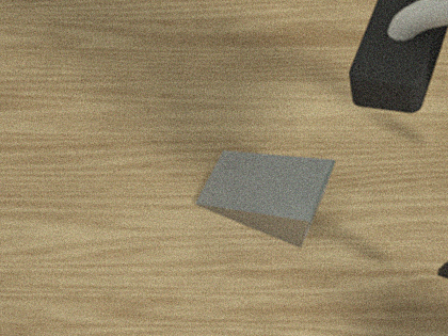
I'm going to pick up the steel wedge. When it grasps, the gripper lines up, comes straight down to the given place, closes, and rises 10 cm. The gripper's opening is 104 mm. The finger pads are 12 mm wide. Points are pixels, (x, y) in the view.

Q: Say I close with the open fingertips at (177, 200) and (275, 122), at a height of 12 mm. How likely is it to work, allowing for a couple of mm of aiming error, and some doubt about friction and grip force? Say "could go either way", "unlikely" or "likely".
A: unlikely
